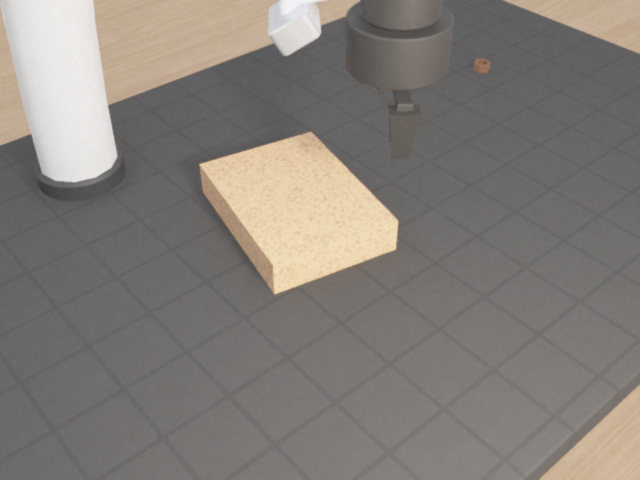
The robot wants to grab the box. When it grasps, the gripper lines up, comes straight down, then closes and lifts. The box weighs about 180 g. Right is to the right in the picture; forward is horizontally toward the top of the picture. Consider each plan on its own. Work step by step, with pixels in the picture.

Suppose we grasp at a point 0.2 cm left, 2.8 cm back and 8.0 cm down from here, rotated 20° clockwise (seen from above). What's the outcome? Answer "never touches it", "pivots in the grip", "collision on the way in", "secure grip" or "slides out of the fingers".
Open fingertips: [372, 249] and [400, 183]
Their height above the table: 4.0 cm
Way in: clear.
Between the pads: nothing. They close 0.6 cm short of it.
Answer: never touches it

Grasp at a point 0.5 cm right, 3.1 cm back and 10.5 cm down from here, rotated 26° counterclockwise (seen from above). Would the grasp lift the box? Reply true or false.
Open fingertips: [365, 208] and [423, 270]
Their height above the table: 1.6 cm
Way in: a finger hits the box at [359, 194].
Answer: false
